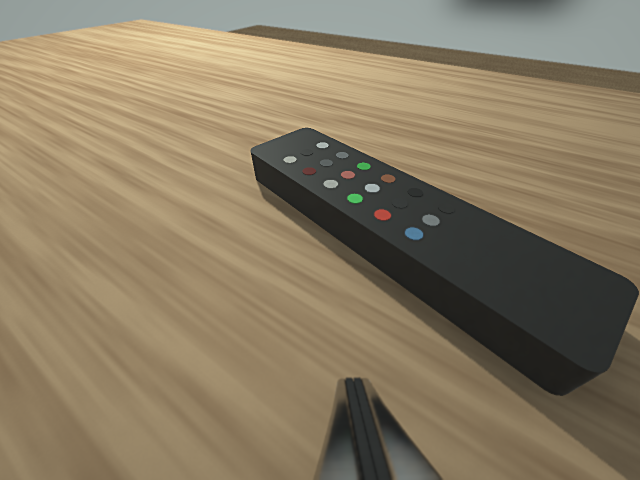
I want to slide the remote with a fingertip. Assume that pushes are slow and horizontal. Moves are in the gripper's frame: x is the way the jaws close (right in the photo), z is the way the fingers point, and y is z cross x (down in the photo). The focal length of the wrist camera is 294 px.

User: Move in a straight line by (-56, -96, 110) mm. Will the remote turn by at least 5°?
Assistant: No.
